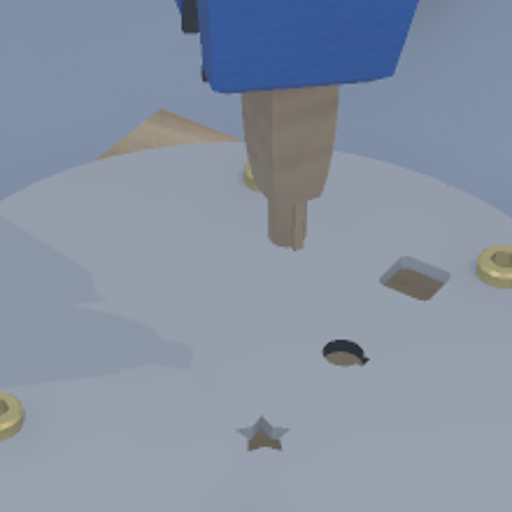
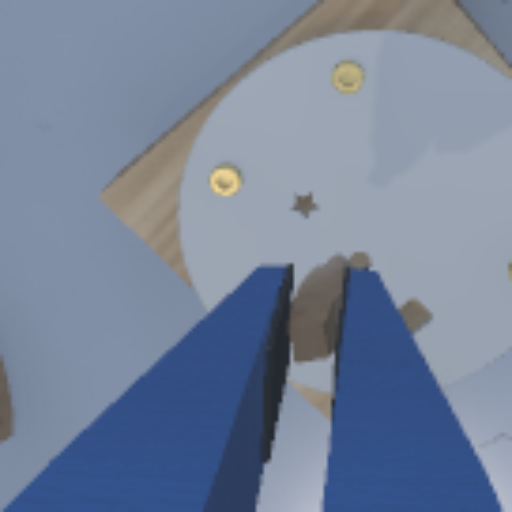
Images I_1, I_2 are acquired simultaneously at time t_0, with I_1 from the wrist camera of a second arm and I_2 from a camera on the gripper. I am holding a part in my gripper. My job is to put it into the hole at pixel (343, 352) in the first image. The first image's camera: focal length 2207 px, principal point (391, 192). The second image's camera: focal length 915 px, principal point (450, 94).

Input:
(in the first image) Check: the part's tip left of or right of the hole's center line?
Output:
Left

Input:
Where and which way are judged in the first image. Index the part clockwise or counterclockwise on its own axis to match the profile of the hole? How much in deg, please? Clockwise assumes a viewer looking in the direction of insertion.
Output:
Counterclockwise, 31°

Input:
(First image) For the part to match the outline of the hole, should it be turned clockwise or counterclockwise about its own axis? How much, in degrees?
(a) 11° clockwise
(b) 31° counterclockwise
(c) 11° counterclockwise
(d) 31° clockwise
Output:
b

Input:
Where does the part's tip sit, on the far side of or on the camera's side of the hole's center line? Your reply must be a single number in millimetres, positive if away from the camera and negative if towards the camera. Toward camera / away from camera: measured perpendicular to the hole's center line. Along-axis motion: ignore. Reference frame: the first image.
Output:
-5.4

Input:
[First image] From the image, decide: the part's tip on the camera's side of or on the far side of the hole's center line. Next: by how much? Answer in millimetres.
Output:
Camera's side, 5.4 mm

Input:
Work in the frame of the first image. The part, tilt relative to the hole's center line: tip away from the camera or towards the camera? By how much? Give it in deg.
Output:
Away, 5°

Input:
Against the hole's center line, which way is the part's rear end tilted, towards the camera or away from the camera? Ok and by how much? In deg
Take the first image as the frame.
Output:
Towards, 5°
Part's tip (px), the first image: (286, 234)
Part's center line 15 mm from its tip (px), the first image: (289, 106)
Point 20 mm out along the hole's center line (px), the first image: (359, 186)
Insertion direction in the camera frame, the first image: [-0.09, 0.82, 0.57]
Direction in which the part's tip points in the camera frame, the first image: [-0.04, 0.76, 0.65]
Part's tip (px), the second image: (338, 264)
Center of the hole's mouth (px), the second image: (359, 262)
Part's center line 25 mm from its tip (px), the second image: (313, 331)
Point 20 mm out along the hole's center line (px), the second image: (355, 315)
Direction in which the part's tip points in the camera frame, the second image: [0.01, -0.18, 0.98]
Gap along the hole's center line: 17.6 mm
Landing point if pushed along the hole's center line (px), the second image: (344, 222)
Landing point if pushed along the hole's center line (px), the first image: (275, 382)

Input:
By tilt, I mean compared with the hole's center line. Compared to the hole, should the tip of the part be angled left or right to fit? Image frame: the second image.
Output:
Left.

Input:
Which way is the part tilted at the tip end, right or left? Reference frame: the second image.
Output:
Right
